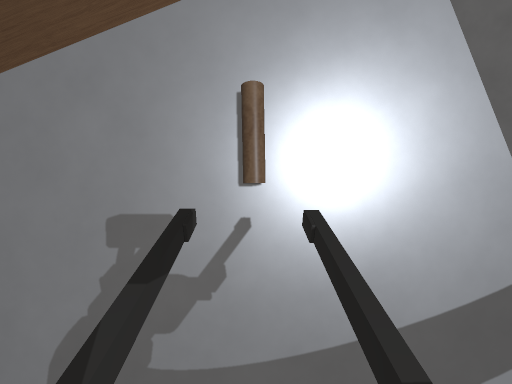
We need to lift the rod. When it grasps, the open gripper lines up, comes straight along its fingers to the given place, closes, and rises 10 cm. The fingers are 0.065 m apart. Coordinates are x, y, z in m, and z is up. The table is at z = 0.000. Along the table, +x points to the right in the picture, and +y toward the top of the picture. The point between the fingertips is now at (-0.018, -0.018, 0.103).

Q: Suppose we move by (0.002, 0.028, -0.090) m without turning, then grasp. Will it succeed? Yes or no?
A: Yes

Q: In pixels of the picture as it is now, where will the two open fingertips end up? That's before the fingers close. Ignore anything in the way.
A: (219, 177) and (284, 178)
